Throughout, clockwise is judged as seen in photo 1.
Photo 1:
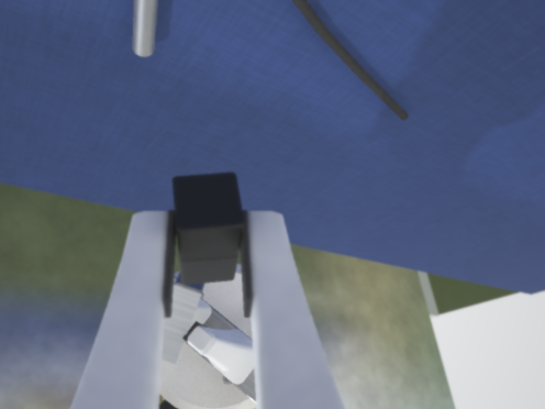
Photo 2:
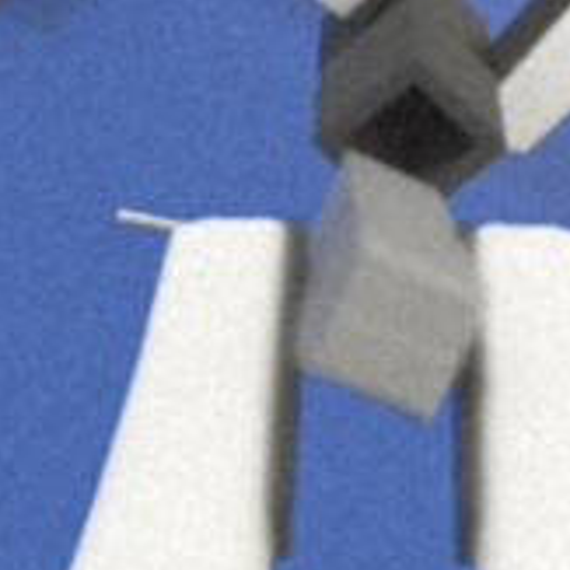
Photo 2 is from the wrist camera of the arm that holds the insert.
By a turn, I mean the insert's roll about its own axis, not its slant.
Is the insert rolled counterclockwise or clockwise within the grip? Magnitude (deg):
24° counterclockwise
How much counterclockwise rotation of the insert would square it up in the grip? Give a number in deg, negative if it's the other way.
-24
